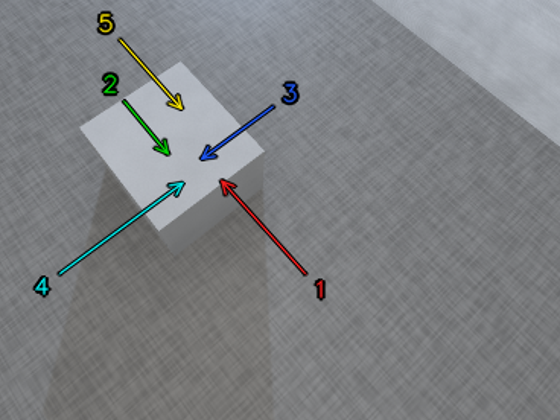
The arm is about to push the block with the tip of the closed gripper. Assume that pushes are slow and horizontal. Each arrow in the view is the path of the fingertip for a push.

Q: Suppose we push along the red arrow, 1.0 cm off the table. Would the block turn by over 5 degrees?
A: Yes.
